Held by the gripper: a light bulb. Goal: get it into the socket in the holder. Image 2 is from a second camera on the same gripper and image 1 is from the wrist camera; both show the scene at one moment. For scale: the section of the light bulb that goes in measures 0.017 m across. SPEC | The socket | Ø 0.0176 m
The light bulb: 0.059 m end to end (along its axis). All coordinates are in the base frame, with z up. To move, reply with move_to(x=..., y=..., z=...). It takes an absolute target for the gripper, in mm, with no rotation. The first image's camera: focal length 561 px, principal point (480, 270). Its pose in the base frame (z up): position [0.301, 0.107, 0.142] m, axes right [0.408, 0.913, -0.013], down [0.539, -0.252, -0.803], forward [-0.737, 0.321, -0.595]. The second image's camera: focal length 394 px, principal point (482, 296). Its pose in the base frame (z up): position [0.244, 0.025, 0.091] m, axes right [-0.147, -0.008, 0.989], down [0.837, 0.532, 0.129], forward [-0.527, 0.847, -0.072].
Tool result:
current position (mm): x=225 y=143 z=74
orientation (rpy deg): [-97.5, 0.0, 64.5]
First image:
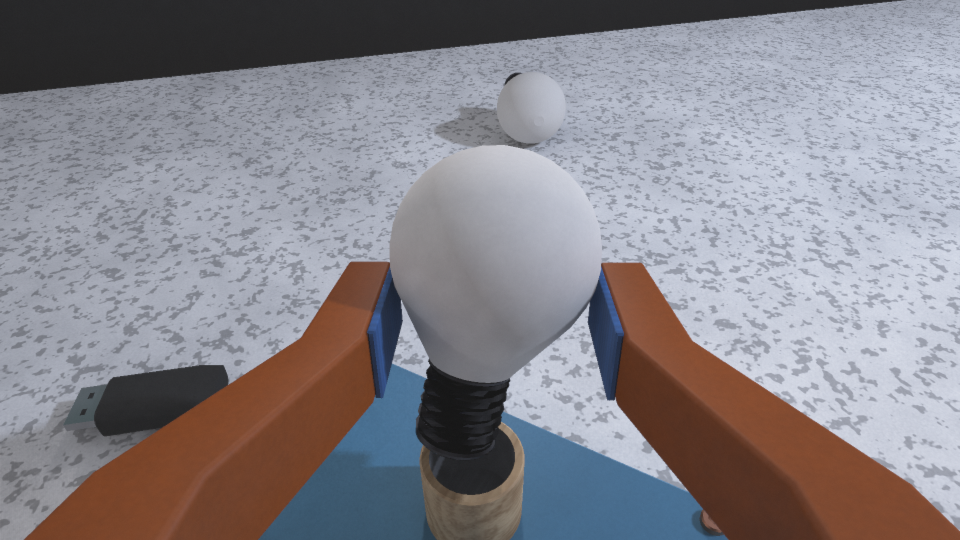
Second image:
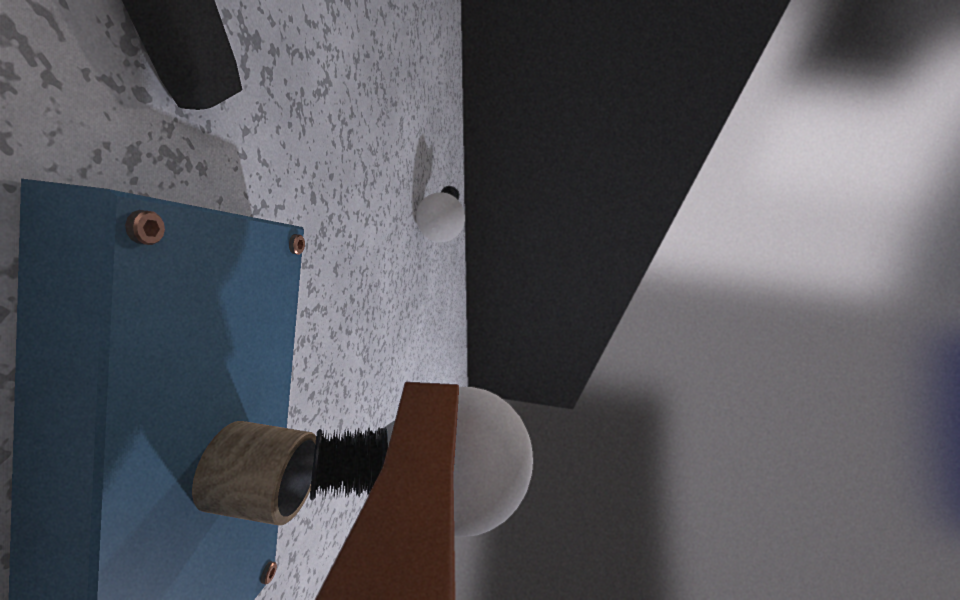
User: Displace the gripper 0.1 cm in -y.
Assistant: move_to(x=225, y=142, z=74)
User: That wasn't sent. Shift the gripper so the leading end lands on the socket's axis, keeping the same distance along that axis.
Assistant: move_to(x=228, y=145, z=74)
